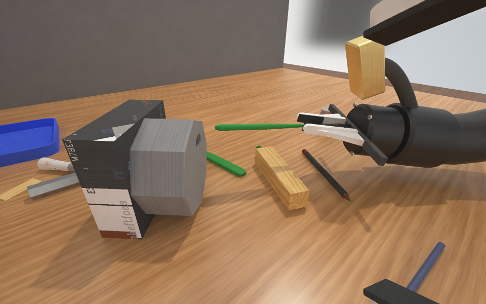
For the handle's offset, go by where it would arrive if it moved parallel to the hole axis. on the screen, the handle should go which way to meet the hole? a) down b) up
a
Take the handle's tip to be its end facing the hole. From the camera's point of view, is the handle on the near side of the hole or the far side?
The far side.
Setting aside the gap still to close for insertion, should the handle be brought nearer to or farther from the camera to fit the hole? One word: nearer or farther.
nearer
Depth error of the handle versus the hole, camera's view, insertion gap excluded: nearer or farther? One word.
farther
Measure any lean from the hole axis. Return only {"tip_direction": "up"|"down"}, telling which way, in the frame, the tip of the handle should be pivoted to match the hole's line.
{"tip_direction": "up"}
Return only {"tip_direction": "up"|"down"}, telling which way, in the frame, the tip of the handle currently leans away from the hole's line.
{"tip_direction": "down"}
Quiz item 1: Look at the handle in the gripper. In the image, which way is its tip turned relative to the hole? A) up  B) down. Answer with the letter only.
B
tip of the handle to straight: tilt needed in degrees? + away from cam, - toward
+16°
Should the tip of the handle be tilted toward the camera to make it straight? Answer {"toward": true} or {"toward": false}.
{"toward": false}
